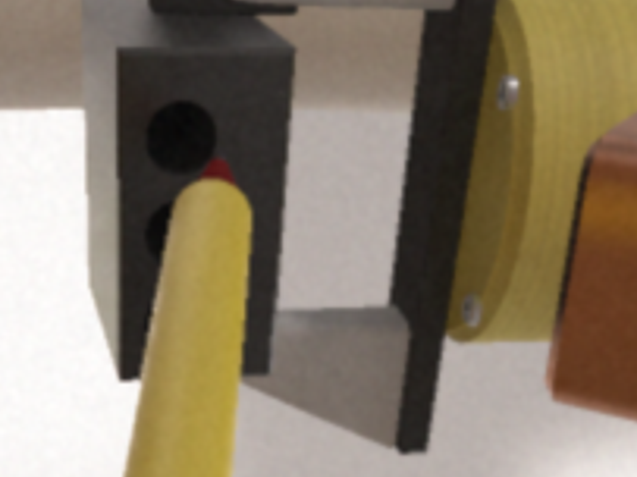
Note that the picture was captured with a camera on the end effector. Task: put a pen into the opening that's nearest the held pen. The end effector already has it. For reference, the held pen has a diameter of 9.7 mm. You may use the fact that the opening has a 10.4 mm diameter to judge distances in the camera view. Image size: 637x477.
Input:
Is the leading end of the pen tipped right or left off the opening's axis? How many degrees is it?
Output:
right, 14°
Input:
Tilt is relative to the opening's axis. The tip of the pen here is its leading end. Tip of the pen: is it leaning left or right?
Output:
Right.
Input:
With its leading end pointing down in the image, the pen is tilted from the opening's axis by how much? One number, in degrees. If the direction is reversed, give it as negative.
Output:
-6
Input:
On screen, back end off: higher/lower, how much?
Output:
Lower, 6°
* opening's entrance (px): [181, 138]
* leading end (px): [220, 154]
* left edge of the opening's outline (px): [145, 140]
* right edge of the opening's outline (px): [217, 137]
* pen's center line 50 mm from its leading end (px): [197, 327]
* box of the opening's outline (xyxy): [145, 100, 217, 176]
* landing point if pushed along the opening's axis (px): [208, 139]
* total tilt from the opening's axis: 15°
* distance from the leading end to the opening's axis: 4.0 mm
